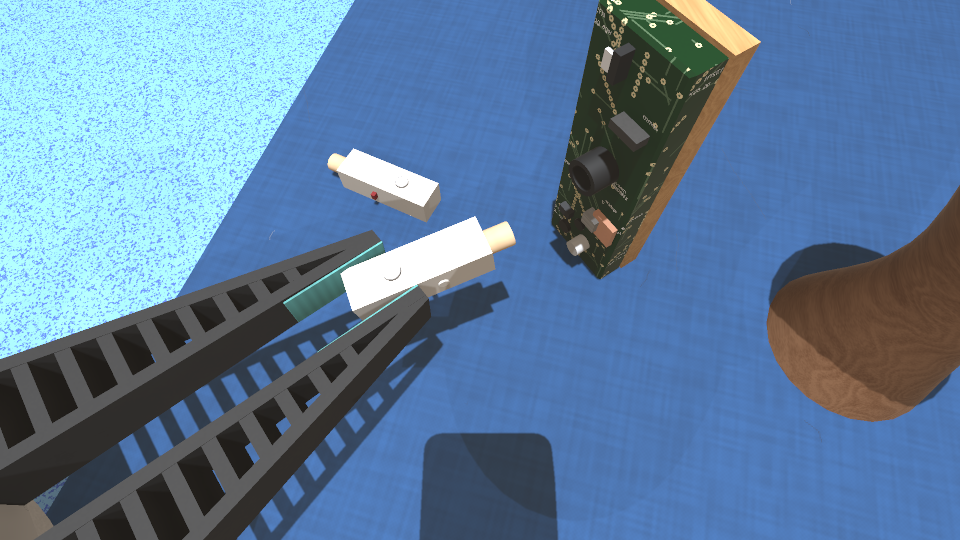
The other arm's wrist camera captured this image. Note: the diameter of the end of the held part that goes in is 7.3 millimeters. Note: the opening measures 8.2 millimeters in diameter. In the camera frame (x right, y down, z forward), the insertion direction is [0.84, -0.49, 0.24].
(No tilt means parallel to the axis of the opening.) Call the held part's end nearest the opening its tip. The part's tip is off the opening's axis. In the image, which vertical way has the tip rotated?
Down

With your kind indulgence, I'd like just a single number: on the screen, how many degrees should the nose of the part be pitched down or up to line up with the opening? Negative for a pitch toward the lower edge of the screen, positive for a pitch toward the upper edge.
+7°

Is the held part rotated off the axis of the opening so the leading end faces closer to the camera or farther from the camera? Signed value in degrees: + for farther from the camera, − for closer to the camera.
-10

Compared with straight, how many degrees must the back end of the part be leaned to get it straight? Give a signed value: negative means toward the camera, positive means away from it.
-10°

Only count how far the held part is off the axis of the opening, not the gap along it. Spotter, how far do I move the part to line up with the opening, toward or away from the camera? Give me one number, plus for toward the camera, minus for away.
+5.6 mm

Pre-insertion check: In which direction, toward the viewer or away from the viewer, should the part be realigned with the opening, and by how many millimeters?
Toward the viewer, 5.6 mm
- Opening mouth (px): (581, 178)
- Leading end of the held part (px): (510, 232)
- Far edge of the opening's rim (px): (575, 182)
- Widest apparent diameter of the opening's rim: 29 px
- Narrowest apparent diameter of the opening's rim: 14 px
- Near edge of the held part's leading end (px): (512, 231)
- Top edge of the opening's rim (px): (574, 166)
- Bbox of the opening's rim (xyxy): [572, 165, 590, 191]
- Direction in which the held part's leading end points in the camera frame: [0.92, -0.38, 0.07]
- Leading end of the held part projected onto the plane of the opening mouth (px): (578, 193)
